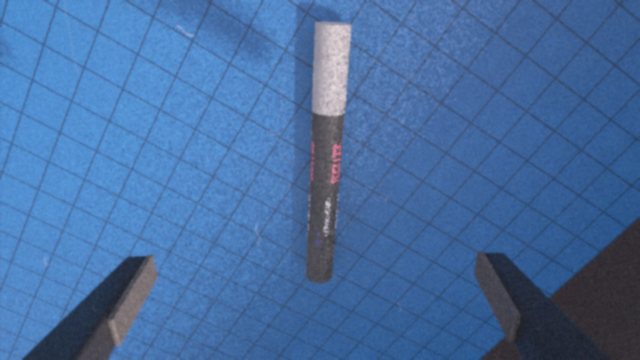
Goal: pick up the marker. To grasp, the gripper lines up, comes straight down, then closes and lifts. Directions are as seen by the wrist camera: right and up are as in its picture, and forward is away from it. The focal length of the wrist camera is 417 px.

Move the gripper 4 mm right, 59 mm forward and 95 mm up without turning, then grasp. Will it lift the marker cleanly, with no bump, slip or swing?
Yes.

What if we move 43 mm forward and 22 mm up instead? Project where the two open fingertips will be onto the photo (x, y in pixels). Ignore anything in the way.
[195, 192] and [437, 189]

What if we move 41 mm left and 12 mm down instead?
[26, 304] and [345, 301]

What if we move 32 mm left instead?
[56, 265] and [374, 262]

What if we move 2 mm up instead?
[156, 258] and [475, 255]

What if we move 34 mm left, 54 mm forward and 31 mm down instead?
[126, 309] and [353, 307]

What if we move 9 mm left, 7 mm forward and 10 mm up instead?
[137, 230] and [441, 227]

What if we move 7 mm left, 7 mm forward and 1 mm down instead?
[143, 265] and [446, 262]

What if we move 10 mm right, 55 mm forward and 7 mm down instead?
[226, 256] and [452, 254]
